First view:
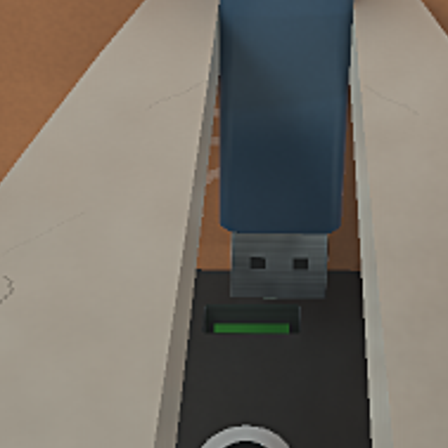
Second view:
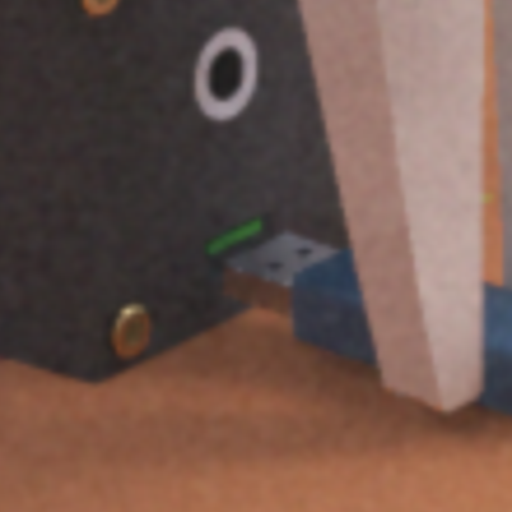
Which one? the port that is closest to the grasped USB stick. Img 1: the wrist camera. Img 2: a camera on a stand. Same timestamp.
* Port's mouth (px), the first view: [252, 318]
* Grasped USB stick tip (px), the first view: [278, 287]
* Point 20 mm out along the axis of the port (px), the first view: [251, 199]
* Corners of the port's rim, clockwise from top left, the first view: [204, 303], [301, 304], [301, 334], [201, 333]
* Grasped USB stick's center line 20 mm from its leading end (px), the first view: [282, 157]
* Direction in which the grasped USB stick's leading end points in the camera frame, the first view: [-0.04, 0.89, 0.45]
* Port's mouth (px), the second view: [240, 244]
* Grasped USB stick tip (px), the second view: [255, 263]
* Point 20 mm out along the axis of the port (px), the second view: [363, 277]
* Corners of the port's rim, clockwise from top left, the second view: [204, 241], [272, 209], [275, 248], [207, 280]
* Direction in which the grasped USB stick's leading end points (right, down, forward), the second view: [-0.67, -0.19, 0.72]
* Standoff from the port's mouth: 5.4 mm
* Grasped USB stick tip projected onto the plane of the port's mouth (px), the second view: [222, 254]
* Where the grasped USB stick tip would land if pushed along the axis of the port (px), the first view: [278, 318]

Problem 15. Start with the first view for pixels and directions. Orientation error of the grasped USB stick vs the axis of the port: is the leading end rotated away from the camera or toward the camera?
Toward

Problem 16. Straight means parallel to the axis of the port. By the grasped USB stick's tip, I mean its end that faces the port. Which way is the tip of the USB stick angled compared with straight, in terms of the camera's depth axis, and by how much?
Toward the camera, 3.4°

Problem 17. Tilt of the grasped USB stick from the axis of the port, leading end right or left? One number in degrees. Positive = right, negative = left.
-0.8

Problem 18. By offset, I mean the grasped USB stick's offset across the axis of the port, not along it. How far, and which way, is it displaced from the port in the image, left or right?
3.4 mm right
